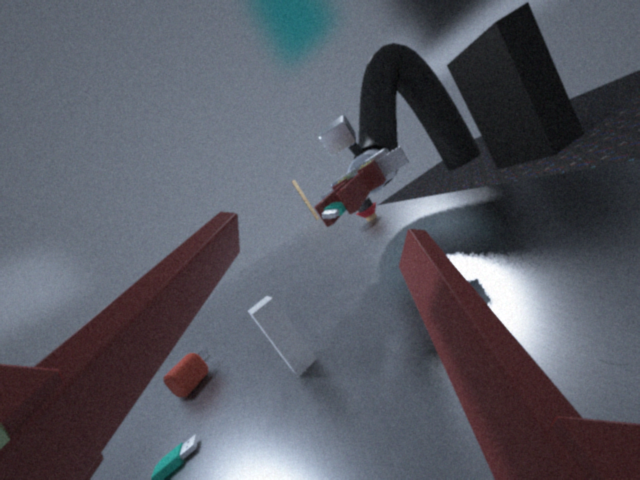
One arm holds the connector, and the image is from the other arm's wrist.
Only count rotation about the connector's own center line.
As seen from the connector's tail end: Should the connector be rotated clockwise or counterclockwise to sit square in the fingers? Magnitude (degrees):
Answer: clockwise, 24°

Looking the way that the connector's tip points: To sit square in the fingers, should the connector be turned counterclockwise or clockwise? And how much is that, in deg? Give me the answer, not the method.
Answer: clockwise, 24°

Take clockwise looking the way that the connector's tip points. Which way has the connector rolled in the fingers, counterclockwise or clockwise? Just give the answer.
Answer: counterclockwise
